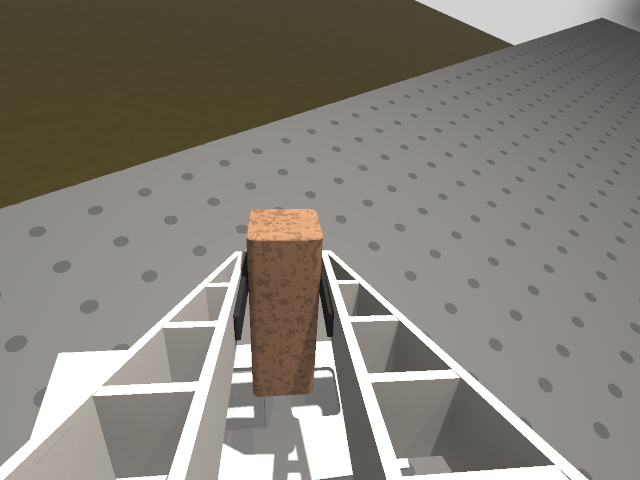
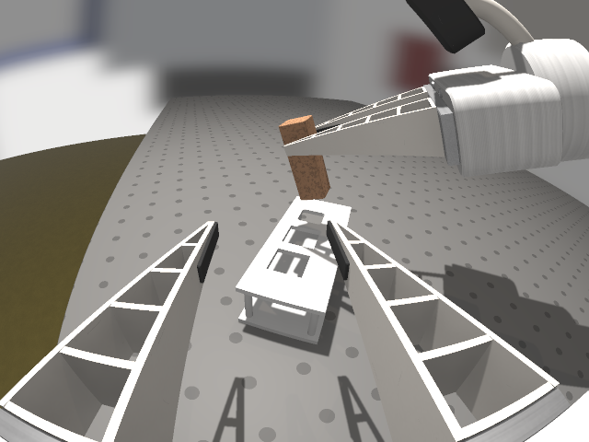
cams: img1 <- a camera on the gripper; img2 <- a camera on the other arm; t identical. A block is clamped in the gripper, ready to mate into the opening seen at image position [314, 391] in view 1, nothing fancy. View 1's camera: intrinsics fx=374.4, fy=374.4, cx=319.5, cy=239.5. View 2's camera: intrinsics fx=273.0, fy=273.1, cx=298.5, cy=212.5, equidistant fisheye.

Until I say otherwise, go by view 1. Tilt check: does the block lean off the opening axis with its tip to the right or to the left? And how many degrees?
Right, 13 degrees

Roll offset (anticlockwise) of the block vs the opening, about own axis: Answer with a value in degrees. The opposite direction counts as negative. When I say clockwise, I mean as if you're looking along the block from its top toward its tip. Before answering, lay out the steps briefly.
Across its tip, its midline runs from (253, 373) to (311, 370)
Matched to the opening, that would run from (253, 375) to (310, 369)
So it's rolled about 4° clockwise
So: -4

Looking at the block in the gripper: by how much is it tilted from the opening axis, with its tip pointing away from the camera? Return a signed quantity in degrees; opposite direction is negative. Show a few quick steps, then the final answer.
Tip at (282, 372)
50 mm back along its center line: (284, 242)
If it were straight, that would be at (307, 286)
The difference has a component of 40.1 px further from the camera
At about 3.0 px/mm, that's 40.1 / 3.0 = 13.4 mm
Its top leans asin(13.4 / 50) = 16° that way, so its tip points nearer to the camera
So: -16

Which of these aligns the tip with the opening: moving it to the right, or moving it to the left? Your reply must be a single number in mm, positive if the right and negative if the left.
13.3

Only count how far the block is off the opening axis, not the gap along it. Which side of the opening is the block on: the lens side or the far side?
the lens side

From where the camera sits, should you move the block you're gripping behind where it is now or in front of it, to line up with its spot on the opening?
Behind

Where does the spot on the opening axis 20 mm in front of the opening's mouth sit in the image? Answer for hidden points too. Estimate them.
(323, 370)

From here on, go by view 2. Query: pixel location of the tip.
(315, 193)

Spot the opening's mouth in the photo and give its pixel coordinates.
(311, 216)

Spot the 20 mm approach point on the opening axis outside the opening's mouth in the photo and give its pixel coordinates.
(314, 195)

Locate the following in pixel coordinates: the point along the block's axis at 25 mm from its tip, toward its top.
(307, 162)

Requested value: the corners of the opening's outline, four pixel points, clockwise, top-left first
(303, 208), (325, 213), (320, 224), (297, 219)

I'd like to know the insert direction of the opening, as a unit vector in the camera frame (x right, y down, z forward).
[-0.09, 0.87, 0.49]

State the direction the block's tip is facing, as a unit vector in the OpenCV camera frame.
[0.26, 0.85, 0.46]

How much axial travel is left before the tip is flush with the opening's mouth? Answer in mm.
29.6 mm

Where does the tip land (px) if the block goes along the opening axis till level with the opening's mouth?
(311, 227)

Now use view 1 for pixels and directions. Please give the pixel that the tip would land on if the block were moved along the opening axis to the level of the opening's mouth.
(273, 403)

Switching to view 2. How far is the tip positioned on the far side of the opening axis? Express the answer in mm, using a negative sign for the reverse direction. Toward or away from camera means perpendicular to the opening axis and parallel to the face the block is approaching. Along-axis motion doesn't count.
-17.2

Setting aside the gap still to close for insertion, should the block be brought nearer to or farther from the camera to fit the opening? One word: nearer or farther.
farther
